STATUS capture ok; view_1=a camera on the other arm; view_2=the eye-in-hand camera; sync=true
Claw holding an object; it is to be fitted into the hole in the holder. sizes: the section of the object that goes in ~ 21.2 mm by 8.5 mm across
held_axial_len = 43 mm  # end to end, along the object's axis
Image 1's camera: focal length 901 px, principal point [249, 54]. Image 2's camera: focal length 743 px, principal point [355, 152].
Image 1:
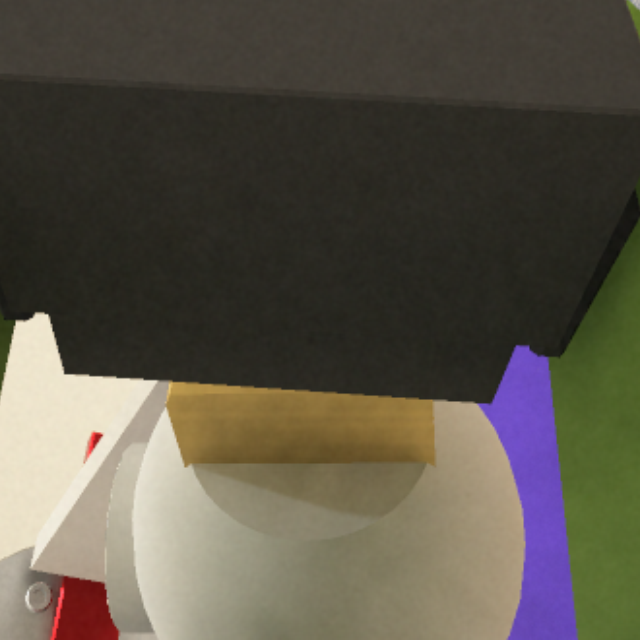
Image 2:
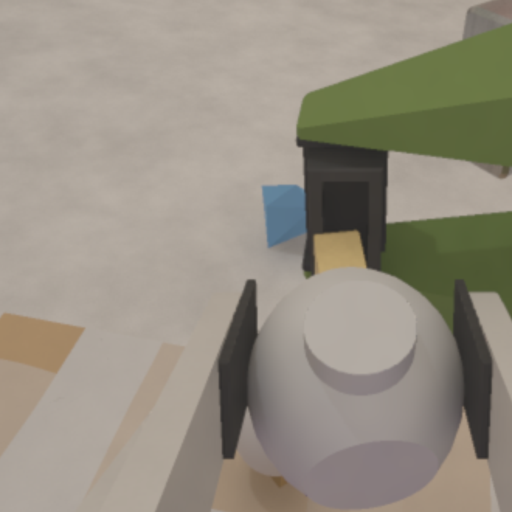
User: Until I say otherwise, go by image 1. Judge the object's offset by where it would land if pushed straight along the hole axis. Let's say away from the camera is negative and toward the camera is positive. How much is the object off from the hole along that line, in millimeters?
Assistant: -2 mm
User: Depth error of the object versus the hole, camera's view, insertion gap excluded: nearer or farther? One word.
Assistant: farther
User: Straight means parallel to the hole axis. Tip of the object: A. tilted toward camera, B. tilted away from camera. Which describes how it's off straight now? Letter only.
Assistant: B
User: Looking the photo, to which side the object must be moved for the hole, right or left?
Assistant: Left
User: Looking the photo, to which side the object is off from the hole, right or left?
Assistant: Right
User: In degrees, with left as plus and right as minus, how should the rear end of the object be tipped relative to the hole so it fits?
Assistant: +9°
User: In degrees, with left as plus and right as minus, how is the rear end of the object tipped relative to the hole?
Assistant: -9°
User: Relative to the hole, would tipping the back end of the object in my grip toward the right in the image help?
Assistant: No
